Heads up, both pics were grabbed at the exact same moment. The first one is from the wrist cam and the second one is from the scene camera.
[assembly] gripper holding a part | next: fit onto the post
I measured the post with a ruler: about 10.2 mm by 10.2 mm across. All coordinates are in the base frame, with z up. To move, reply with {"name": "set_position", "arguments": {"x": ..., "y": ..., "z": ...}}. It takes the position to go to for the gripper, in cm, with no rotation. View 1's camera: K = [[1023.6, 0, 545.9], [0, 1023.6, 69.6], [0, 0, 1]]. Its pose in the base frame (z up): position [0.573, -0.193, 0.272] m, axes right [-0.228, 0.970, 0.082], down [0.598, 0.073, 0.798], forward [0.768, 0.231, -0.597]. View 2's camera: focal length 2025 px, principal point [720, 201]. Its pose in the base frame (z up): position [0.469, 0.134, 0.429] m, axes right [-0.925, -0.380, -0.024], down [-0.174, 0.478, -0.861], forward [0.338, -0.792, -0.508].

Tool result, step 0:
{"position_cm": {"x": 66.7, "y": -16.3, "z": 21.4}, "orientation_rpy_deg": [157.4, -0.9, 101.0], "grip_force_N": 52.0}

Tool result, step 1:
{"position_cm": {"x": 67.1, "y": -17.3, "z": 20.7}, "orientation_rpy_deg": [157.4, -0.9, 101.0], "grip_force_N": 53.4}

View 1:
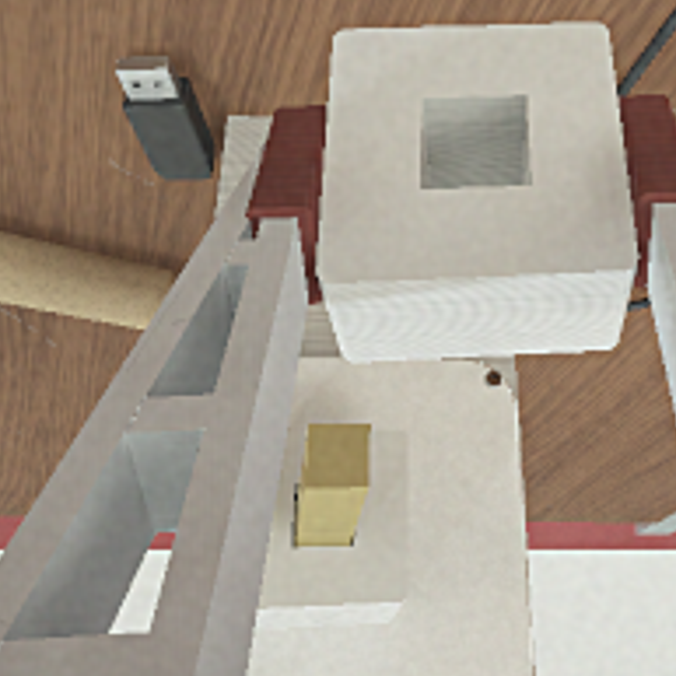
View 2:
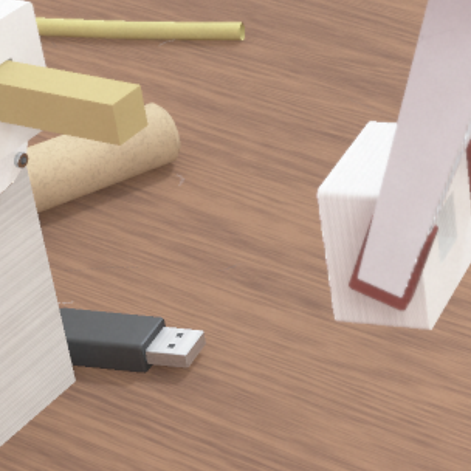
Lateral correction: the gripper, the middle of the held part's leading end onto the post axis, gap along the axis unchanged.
{"name": "set_position", "arguments": {"x": 67.1, "y": -18.5, "z": 21.4}}
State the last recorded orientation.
[157.4, -0.9, 101.0]
